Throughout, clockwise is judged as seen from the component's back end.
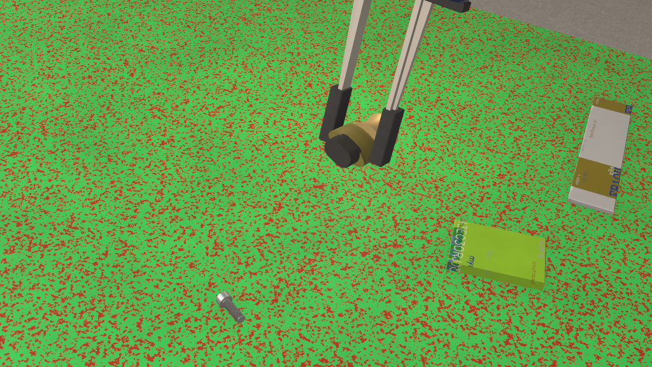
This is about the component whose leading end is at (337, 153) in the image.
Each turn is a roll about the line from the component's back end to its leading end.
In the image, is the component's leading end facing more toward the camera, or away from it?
Toward
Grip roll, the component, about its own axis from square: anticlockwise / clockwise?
Anticlockwise
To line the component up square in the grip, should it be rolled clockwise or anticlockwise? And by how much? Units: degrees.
Clockwise, 22°
